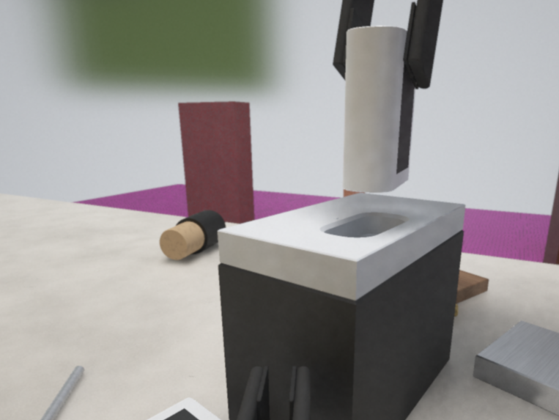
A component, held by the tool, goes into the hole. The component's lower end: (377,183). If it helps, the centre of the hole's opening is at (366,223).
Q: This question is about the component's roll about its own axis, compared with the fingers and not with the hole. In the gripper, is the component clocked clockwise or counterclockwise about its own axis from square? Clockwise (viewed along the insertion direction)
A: Counterclockwise

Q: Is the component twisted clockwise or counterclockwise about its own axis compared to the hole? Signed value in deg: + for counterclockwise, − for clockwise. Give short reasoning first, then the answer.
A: Across its leading end, its midline runs from (354,181) to (401,185)
Matched to the hole, that would run from (356,180) to (399,185)
So it's rolled about 12° counterclockwise
Final answer: 12

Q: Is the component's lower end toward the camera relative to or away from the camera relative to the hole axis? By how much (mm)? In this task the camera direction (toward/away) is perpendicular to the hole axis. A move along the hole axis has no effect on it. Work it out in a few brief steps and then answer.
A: Leading end at (377,183), hole at (366,223)
Gap along the axis ≈ 13.7 mm
Pushed straight in, it lands at (375,220)
Its miss has a component of 3.1 px away from the camera
Scale that way ≈ 0.63 px/mm
Offset = 3.1 / 0.63 = 4.9 mm
Final answer: 4.9 mm away

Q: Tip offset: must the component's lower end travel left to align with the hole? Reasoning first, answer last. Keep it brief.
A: Leading end at (377,183), hole at (366,223)
Gap along the axis ≈ 13.7 mm
Pushed straight in, it lands at (375,220)
Its miss has a component of 8.9 px right
Scale that way ≈ 2.77 px/mm
Offset = 8.9 / 2.77 = 3.2 mm
Final answer: Yes

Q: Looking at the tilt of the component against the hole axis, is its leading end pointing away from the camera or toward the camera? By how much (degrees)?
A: 1° away

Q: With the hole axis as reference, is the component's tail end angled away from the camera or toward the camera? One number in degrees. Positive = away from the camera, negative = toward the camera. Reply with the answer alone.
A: -1

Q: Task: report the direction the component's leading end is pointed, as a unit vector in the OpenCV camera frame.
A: [0.00, 0.95, 0.32]

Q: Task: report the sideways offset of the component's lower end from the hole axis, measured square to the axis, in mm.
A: 5.9
